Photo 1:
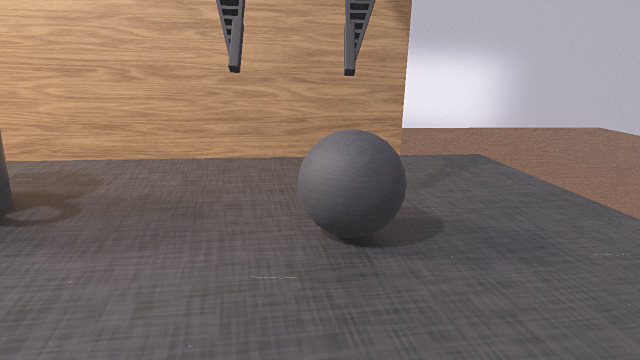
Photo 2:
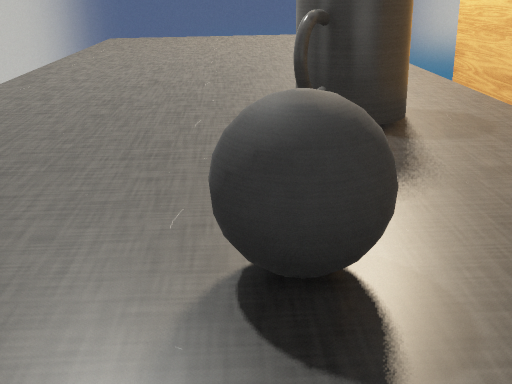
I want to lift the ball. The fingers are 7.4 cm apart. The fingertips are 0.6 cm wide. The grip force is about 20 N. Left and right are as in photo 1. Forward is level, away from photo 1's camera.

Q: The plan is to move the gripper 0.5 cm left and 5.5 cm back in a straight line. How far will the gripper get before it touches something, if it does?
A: All the way
